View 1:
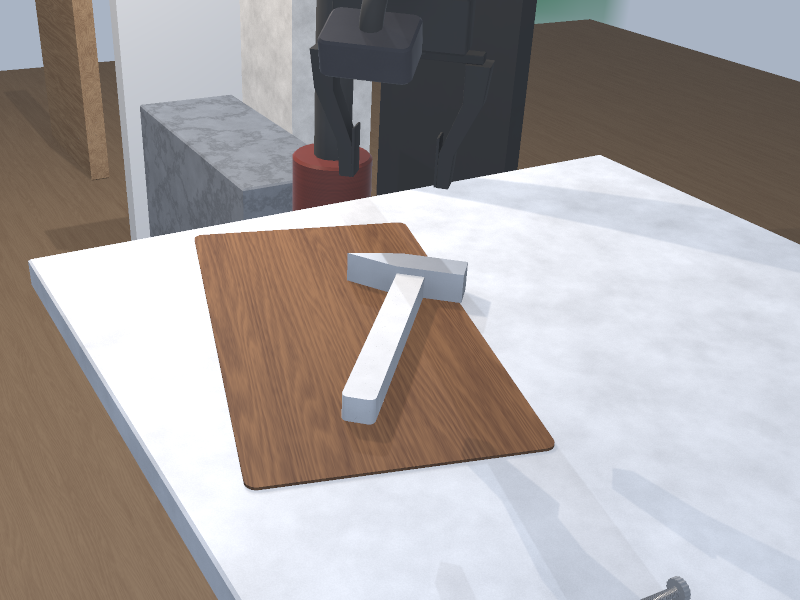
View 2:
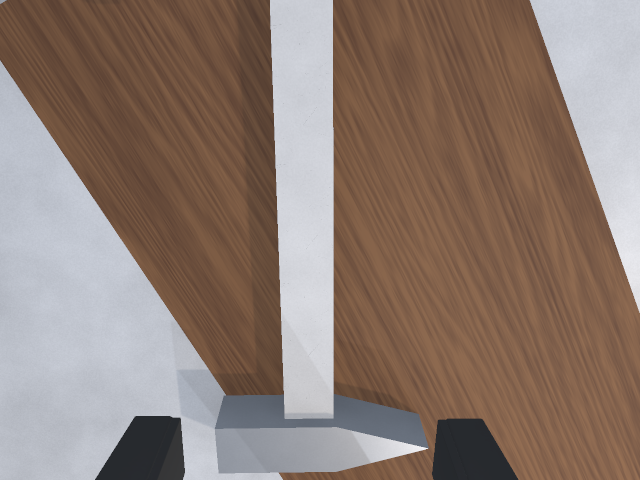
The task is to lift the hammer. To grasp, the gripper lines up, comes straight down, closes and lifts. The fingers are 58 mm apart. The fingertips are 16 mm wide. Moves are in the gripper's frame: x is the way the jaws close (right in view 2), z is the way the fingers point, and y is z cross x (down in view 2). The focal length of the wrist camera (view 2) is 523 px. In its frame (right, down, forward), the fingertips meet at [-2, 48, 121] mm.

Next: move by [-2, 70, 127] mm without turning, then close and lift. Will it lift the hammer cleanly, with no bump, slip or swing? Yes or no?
Yes

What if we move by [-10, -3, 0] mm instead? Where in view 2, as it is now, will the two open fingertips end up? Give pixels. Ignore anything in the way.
[137, 434] and [390, 436]

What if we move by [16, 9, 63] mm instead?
[274, 343] and [439, 344]

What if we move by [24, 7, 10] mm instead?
[290, 440] and [518, 442]

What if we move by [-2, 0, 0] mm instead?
[172, 444] and [423, 446]

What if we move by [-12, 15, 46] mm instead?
[182, 384] and [362, 386]

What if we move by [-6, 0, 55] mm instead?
[205, 328] and [381, 330]
